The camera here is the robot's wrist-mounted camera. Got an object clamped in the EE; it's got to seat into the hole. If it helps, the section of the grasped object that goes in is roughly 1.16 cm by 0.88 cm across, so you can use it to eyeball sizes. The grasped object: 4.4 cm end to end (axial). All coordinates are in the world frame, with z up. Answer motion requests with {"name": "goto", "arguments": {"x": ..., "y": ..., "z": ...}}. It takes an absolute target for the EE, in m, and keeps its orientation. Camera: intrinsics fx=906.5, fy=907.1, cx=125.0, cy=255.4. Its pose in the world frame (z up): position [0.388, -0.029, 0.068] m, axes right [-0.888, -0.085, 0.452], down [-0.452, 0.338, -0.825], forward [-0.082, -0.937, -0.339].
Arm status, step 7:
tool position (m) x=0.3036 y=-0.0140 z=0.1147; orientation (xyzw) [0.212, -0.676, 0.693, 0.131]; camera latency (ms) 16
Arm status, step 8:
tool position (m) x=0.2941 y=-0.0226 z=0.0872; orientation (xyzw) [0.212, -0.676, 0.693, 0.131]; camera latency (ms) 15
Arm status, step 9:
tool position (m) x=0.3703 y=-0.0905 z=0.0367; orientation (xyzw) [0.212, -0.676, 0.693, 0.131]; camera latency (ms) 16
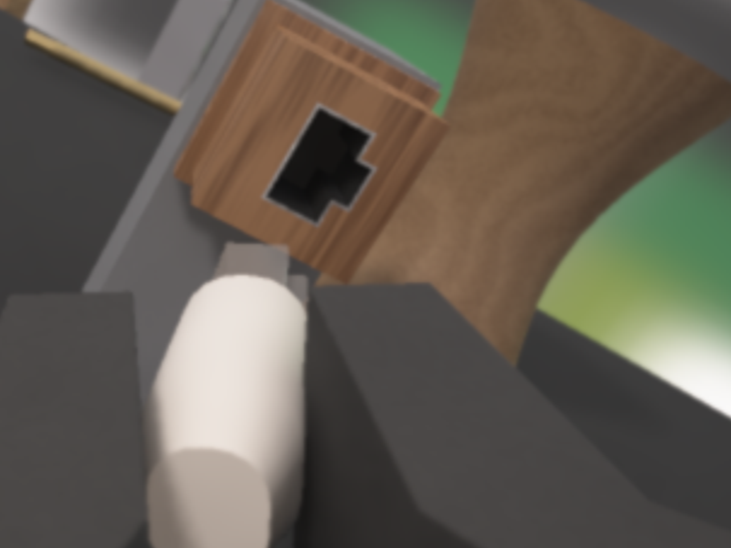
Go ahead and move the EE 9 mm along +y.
{"name": "goto", "arguments": {"x": 0.3703, "y": -0.0815, "z": 0.0367}}

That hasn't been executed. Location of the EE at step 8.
x=0.2941 y=-0.0226 z=0.0872

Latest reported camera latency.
16 ms
